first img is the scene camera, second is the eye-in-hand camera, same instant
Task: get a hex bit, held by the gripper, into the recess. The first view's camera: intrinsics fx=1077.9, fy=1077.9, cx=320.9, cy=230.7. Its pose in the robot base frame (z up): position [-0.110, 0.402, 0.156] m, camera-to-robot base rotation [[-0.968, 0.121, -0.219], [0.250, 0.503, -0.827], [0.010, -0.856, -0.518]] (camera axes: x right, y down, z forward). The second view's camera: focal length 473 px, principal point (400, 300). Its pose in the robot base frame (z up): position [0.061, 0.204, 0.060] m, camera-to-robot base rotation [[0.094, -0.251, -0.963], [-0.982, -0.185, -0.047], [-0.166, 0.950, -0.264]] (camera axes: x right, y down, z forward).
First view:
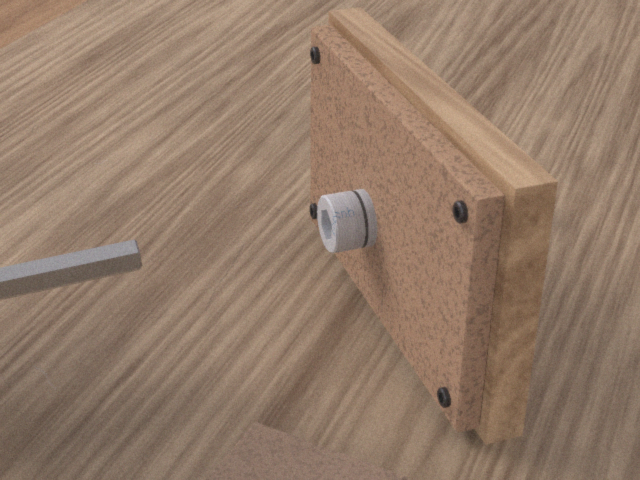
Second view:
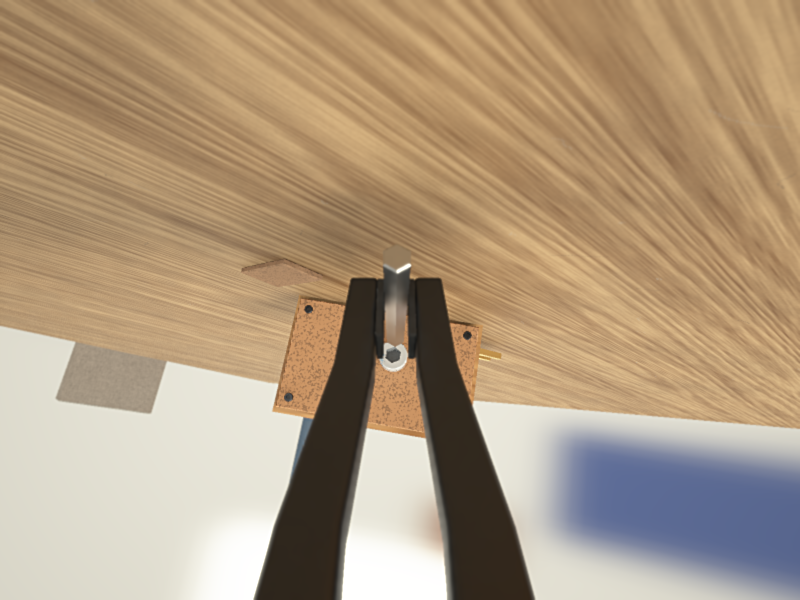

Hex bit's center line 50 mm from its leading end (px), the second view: (396, 297)
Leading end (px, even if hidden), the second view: (395, 337)
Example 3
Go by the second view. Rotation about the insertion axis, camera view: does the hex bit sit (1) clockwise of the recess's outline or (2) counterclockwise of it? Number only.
2
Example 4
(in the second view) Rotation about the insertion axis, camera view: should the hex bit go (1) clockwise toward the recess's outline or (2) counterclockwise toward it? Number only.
1
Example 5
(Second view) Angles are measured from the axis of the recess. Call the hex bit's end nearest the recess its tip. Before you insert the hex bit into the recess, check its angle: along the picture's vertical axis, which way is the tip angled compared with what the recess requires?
Down
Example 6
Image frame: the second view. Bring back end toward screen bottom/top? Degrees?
Toward screen bottom, 3°
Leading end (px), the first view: (139, 254)
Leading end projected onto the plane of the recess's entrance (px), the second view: (395, 355)
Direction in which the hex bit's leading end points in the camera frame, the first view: [0.94, -0.21, 0.27]
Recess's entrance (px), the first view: (326, 224)
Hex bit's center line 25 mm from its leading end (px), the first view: (26, 278)
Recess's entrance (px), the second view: (393, 354)
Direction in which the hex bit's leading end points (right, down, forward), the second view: [-0.01, 0.31, 0.95]
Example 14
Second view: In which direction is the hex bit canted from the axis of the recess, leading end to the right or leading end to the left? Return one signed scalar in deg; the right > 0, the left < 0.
-1
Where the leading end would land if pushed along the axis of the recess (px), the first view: (324, 222)
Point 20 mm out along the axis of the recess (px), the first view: (244, 239)
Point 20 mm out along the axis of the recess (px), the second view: (392, 347)
